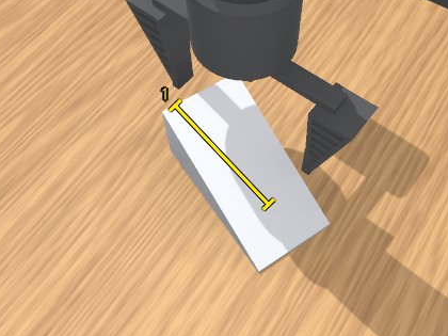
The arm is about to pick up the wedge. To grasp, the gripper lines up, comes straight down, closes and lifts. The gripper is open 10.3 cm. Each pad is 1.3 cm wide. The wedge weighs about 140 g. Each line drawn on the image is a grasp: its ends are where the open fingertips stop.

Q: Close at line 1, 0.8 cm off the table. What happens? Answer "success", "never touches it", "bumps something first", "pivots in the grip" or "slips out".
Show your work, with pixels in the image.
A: Open fingertips: [175, 105] and [268, 204]
Way in: a finger hits the wedge at [277, 193].
Answer: bumps something first
